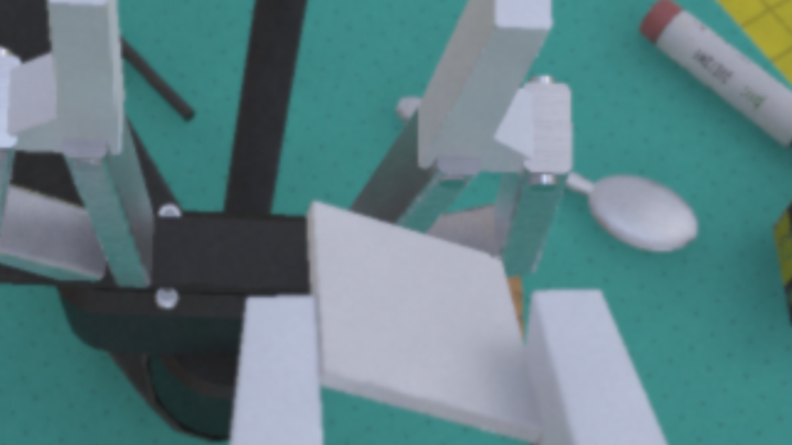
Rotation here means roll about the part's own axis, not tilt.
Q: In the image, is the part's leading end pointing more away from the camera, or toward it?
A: away
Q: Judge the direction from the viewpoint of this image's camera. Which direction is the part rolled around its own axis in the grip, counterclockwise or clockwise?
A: clockwise
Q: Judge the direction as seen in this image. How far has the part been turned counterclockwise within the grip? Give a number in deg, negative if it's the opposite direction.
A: -21
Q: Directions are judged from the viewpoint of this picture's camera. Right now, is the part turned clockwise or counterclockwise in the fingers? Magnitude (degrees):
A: clockwise, 21°
